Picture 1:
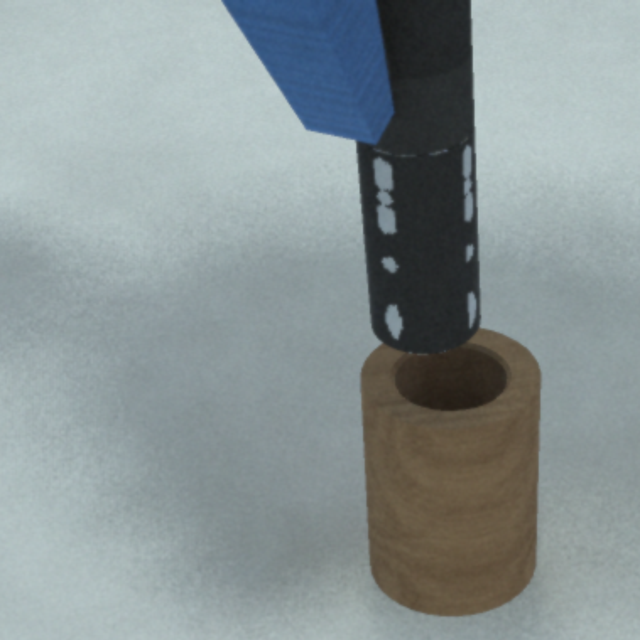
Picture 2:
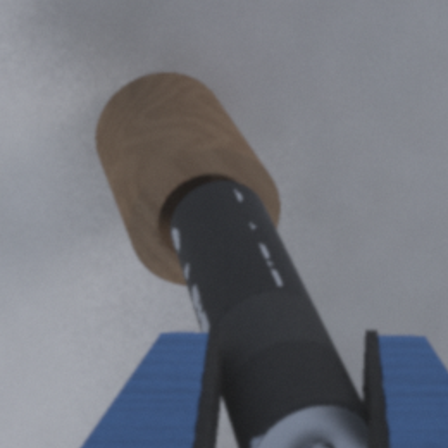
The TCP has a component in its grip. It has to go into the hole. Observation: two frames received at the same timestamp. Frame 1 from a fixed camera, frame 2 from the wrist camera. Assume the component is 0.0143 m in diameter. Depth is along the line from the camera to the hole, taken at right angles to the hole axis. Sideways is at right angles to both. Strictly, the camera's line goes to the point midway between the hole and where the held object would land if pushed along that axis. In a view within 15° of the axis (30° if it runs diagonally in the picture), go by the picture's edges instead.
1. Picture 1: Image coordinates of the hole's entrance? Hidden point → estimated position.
x=450, y=374
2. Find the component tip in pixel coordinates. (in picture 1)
x=426, y=322
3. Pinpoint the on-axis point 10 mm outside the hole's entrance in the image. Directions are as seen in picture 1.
x=450, y=311
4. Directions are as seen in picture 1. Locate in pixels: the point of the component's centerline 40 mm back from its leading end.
x=410, y=44
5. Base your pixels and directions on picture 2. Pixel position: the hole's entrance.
x=206, y=219
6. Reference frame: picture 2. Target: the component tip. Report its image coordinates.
x=218, y=223
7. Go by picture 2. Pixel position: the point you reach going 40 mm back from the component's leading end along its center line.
x=288, y=395
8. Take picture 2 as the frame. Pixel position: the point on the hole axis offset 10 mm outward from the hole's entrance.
x=223, y=252
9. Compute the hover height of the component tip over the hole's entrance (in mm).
7.4 mm
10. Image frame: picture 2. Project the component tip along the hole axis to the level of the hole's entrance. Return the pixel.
x=206, y=200
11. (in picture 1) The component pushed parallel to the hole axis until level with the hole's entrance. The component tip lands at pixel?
x=427, y=369
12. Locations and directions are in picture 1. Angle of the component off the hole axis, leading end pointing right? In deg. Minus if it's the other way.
2
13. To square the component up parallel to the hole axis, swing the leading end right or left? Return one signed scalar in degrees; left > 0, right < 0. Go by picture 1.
2
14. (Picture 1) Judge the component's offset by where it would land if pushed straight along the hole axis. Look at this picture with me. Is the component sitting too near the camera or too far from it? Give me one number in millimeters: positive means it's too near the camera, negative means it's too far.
-1.4 mm
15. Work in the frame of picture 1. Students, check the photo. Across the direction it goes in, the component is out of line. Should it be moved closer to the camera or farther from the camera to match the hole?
Closer
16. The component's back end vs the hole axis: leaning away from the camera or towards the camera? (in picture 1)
Towards
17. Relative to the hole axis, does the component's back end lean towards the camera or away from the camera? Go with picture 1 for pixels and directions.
Towards
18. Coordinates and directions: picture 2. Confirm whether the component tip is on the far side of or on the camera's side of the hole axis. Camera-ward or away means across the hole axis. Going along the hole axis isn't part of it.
Camera's side
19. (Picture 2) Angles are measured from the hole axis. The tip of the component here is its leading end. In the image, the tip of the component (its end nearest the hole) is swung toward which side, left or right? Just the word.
right
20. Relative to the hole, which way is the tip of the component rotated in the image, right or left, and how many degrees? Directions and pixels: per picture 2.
Right, 3 degrees
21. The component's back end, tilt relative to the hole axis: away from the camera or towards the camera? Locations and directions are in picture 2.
Towards
